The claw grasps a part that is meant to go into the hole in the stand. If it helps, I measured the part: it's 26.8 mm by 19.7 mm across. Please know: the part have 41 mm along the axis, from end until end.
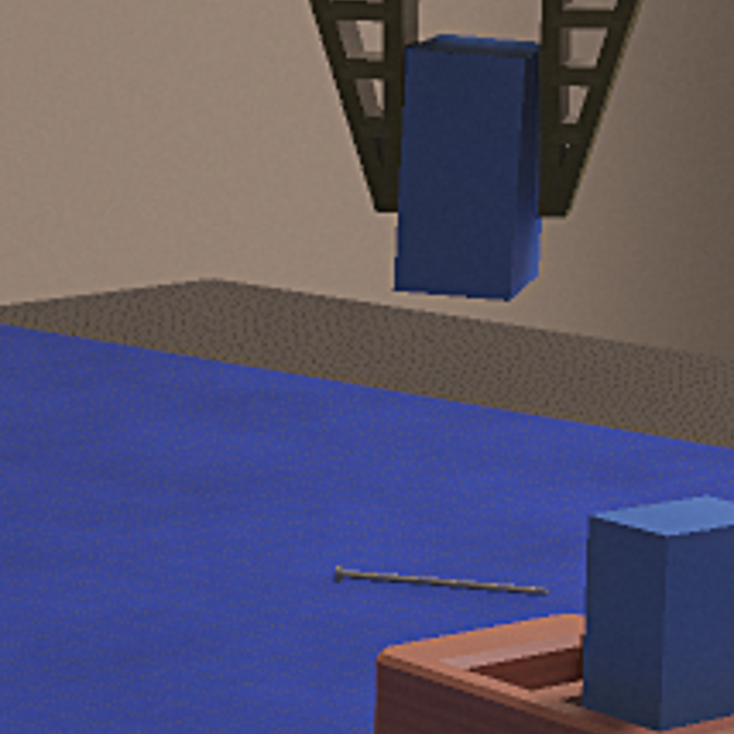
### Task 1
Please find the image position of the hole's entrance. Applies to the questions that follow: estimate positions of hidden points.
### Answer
(556, 661)
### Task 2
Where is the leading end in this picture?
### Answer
(467, 283)
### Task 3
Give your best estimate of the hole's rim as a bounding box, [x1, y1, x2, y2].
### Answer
[452, 636, 660, 687]
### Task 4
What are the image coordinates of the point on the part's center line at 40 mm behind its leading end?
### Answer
(481, 52)
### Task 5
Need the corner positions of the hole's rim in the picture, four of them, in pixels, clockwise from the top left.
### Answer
(452, 661), (579, 636), (660, 660), (532, 687)
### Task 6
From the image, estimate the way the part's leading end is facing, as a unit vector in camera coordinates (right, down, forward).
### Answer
[-0.09, 0.98, 0.15]
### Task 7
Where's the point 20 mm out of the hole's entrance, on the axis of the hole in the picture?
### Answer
(560, 549)
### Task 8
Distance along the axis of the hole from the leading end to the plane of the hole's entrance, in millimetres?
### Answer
66.9 mm
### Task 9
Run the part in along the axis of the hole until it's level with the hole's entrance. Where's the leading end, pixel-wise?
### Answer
(456, 662)
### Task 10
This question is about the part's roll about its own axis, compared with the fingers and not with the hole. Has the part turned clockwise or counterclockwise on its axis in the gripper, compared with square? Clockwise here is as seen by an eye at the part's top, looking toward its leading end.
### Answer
Clockwise
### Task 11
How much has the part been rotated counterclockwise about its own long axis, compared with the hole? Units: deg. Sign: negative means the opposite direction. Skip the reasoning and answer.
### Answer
40
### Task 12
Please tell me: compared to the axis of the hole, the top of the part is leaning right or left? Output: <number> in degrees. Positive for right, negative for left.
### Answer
2
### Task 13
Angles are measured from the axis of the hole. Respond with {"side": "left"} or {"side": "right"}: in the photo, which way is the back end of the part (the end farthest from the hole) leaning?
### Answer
{"side": "right"}
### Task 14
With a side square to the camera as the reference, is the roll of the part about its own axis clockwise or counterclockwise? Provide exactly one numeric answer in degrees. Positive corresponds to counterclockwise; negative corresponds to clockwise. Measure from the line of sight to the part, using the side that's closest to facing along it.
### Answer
-11
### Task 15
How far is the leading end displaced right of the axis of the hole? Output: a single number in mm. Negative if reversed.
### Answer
-17.4
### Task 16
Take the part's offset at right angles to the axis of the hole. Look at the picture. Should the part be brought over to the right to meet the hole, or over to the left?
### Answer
right
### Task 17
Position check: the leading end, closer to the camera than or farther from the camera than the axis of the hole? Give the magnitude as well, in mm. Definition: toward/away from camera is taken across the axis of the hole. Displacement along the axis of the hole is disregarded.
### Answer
Hard to tell from this view: probably between 9.0 mm closer and 1.0 mm farther. I'd look again from closer, or from another side.
